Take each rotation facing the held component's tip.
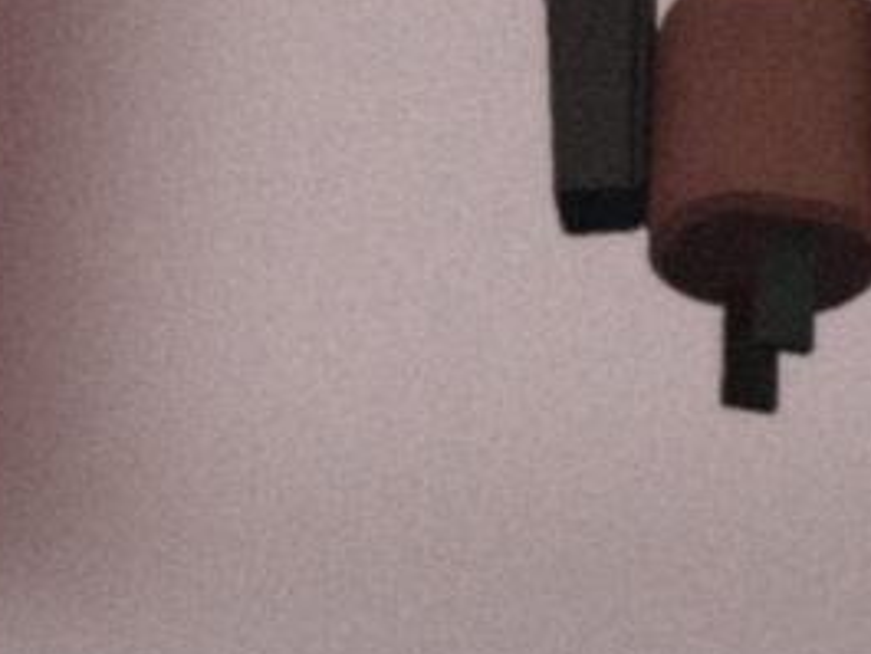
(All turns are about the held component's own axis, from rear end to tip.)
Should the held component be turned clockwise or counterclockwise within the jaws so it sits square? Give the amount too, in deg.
counterclockwise, 23°
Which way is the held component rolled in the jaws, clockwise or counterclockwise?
clockwise
